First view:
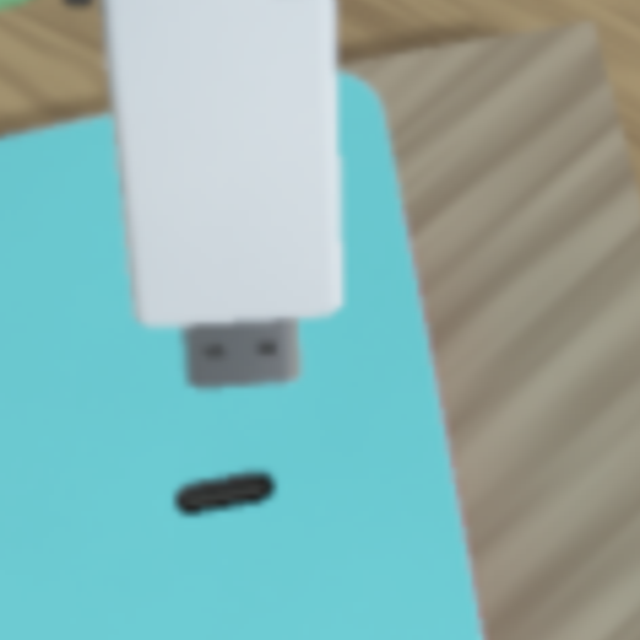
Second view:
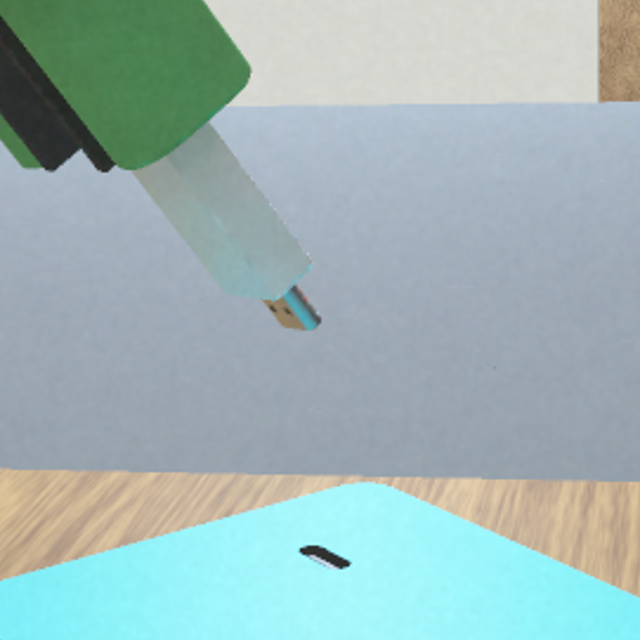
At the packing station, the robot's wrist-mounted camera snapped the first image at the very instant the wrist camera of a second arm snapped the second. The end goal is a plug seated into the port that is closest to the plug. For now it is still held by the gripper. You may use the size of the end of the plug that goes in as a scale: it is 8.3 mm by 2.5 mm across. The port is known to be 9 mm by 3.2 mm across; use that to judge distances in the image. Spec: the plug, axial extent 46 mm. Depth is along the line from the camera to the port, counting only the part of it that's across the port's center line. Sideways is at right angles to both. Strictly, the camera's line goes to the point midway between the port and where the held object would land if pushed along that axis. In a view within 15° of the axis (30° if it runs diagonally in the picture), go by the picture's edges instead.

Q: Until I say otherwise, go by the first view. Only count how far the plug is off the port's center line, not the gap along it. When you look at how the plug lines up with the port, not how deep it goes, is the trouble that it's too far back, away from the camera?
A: No
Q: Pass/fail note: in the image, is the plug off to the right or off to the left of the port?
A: Off to the right
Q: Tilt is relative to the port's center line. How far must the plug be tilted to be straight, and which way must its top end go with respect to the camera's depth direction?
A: 29 degrees, top end toward the camera
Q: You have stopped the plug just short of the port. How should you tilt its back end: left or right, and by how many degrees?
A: Left, 17°
